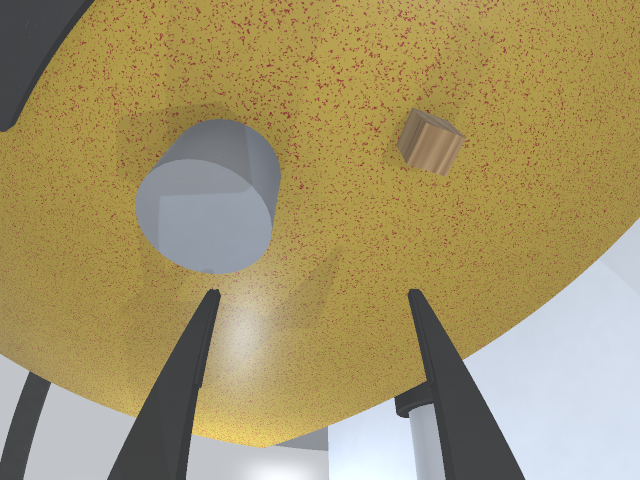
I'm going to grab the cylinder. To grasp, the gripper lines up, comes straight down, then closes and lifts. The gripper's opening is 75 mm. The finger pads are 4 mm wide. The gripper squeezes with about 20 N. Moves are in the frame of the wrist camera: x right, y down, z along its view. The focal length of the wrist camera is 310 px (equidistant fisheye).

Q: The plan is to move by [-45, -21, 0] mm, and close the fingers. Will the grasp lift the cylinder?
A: No.
